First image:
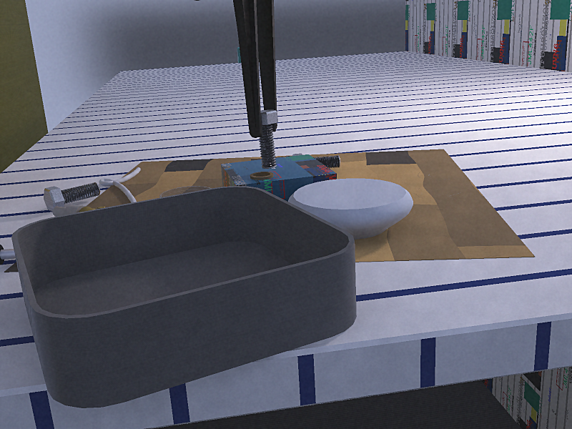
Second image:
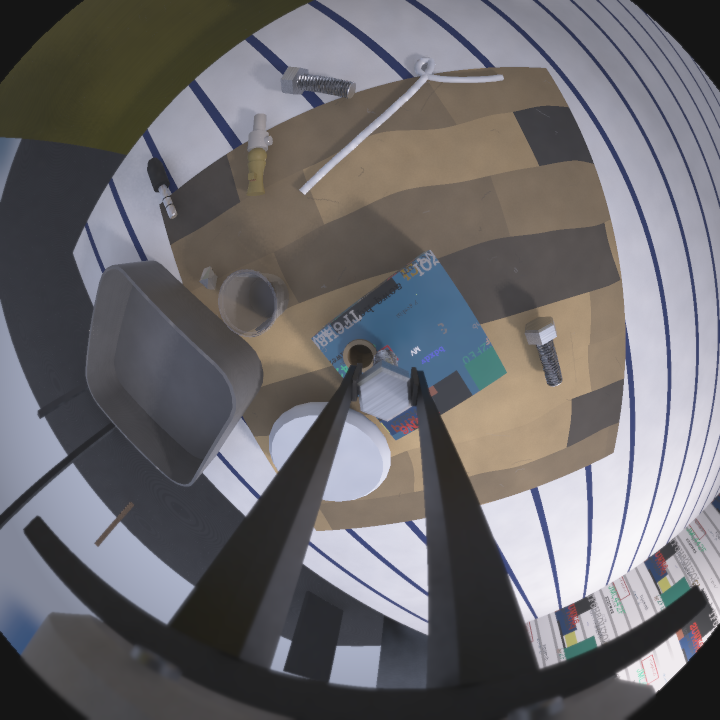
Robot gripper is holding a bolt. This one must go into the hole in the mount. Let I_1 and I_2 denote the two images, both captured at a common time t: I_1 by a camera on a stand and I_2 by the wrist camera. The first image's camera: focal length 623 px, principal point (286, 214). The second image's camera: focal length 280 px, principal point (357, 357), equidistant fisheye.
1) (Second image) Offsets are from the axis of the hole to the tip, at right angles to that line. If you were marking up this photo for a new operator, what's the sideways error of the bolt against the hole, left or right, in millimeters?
Right, 12.8 mm
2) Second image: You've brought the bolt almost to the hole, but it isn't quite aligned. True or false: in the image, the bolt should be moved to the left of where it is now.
True
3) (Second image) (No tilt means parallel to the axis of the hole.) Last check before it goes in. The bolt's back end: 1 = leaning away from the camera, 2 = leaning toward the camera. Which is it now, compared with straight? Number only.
2
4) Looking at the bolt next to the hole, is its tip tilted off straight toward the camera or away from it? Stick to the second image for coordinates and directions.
Its tip is tilted off away from the camera.
